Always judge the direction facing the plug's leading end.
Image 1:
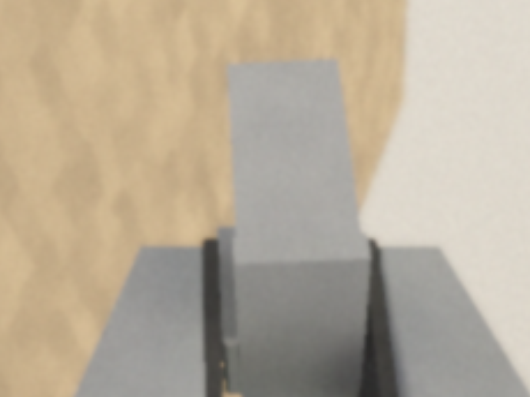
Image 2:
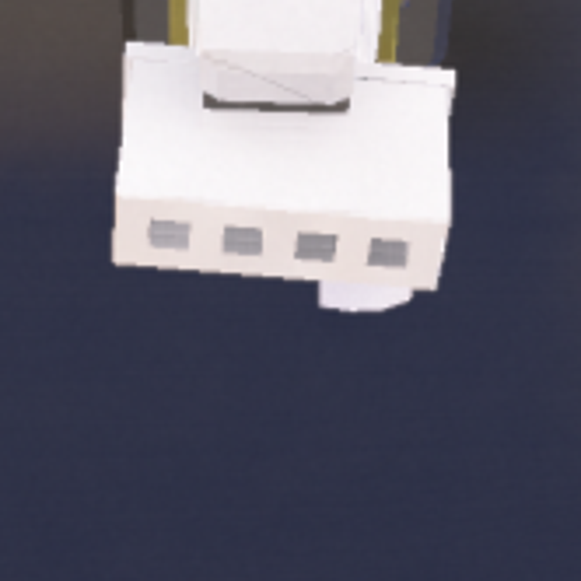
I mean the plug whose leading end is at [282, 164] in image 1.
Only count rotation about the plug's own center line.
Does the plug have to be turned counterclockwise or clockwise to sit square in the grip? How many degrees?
counterclockwise, 3.6°

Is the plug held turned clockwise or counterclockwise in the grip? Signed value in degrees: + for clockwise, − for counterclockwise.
3.6
